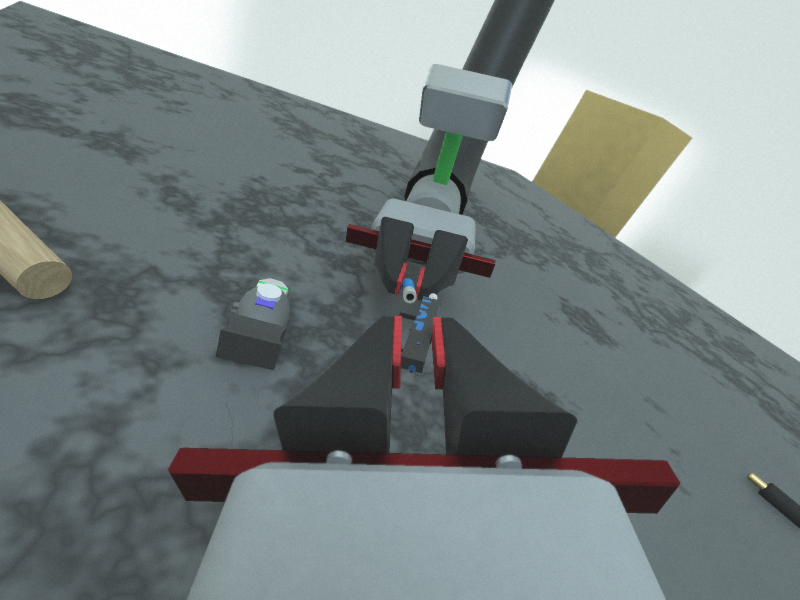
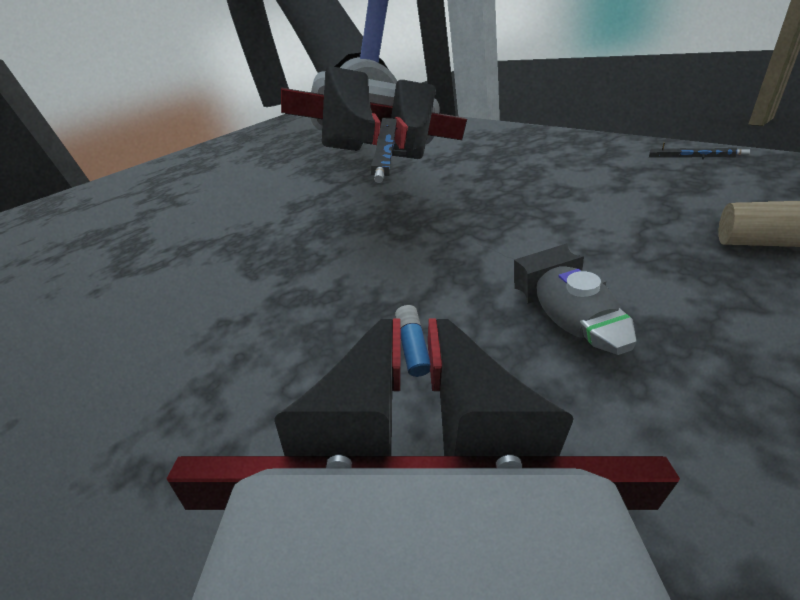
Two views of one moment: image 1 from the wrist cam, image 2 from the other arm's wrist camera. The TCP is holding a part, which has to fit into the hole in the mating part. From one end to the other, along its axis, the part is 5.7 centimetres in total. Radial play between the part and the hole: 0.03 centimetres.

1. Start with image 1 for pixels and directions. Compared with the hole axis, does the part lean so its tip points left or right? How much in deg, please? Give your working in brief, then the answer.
Tip at (433, 297)
50 mm back along its center line: (414, 353)
If it were straight, that would be at (454, 354)
The difference has a component of 37.8 px left
At about 3.28 px/mm, that's 37.8 / 3.28 = 11.5 mm
Its tail end leans asin(11.5 / 50) = 13° that way, so its tip points right
=> 13 deg right

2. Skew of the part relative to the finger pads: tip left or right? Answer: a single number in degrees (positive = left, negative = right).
-10

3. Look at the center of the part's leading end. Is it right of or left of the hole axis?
Right

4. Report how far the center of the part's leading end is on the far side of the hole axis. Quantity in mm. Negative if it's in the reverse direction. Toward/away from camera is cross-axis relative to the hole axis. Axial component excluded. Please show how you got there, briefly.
Image 1: tip at (433, 297), hole at (410, 297)
Image 2: tip at (378, 179), hole at (406, 312)
Let g be the gap along the axis, d the offset away from image 1's camera, and s the offset to the right in image 1
s ≈ 10.9 mm
In image 1 it looks 2.1 mm out along the axis: 0.36 g + 0.93 d - 0.07 s = 2.1
In image 2 it looks 54.4 mm out along the axis: 0.79 g - 0.49 d + 0.37 s = 54.4
Solving: g = 53.0 mm, d = -17.4 mm
=> -17.4
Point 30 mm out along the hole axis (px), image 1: (414, 317)
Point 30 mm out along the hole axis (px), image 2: (392, 255)
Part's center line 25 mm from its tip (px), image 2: (384, 151)
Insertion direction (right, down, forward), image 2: [0.17, 0.75, -0.64]
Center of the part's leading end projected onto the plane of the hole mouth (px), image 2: (402, 271)
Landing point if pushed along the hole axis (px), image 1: (420, 263)
